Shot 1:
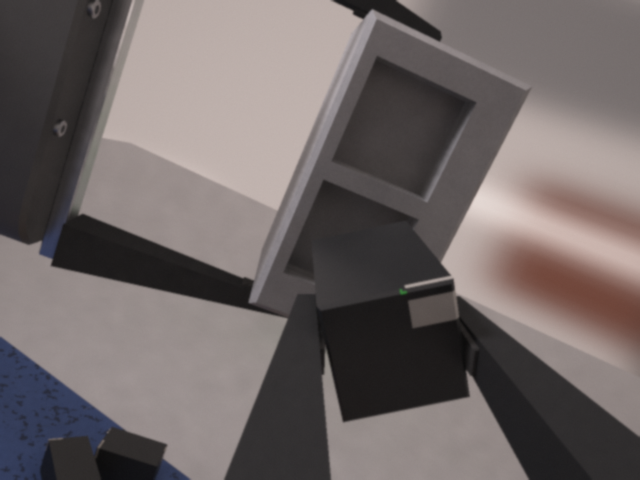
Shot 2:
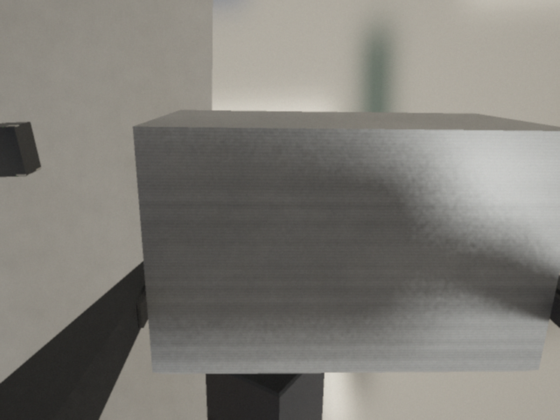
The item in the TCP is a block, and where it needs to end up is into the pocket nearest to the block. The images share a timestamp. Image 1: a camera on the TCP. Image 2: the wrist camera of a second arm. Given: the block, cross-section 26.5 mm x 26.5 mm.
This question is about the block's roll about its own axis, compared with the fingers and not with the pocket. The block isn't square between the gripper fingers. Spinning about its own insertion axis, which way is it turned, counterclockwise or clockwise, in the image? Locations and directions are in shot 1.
counterclockwise
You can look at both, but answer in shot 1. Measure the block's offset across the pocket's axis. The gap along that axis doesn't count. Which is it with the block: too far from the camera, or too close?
Too far from the camera, 6 mm.
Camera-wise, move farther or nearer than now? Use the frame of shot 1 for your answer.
Nearer
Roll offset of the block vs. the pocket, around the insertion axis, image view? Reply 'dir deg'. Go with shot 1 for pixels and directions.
ccw 34.9
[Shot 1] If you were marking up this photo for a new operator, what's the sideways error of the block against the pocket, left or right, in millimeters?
Right, 2 mm
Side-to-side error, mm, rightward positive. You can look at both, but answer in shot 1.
2 mm
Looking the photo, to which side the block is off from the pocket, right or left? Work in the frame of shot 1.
Right
